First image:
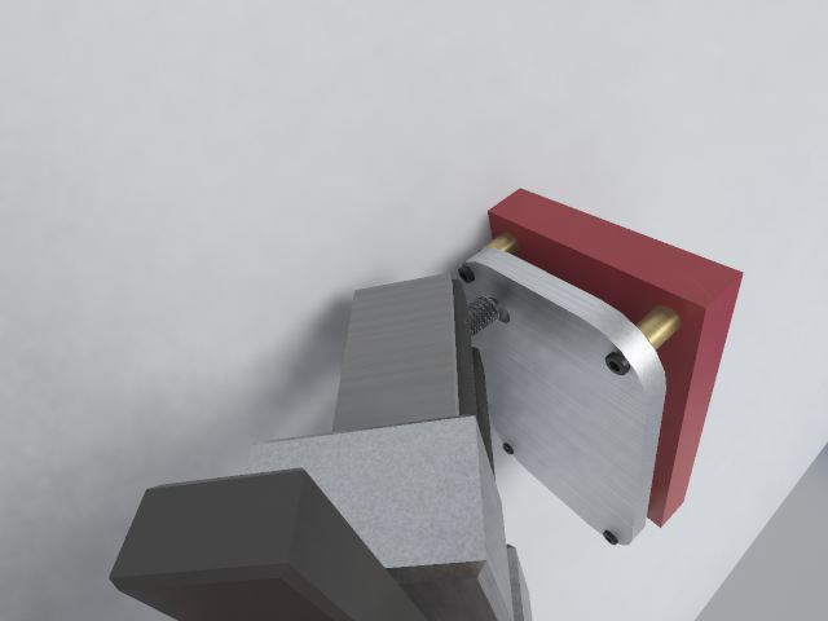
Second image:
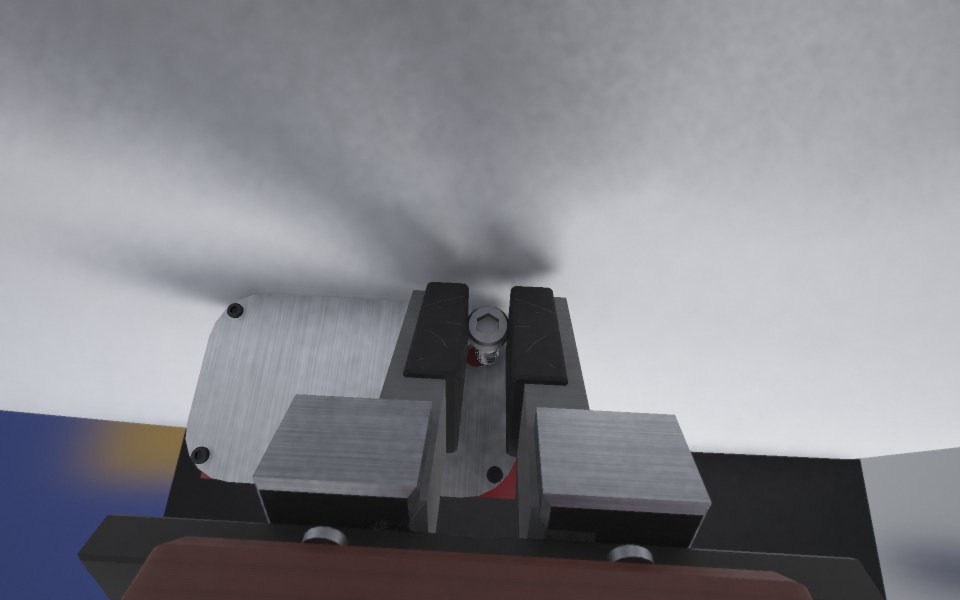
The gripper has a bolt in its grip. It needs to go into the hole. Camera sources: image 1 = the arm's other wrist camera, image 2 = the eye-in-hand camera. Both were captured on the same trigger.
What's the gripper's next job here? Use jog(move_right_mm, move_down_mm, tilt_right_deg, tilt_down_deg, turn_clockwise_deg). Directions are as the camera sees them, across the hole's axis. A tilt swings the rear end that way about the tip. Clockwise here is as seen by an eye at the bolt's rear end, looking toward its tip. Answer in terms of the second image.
jog(-2.7, -0.3, 0, 4, 0)
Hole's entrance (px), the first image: (498, 310)
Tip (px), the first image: (490, 306)
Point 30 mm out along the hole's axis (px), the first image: (384, 400)
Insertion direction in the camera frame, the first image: [0.76, -0.57, 0.31]
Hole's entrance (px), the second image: (476, 354)
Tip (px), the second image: (487, 354)
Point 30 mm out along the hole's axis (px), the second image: (474, 321)
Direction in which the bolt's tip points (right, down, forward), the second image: [0.01, 0.39, 0.92]
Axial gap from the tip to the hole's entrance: 1.8 mm
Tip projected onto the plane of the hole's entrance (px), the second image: (486, 355)
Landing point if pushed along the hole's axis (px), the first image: (497, 301)
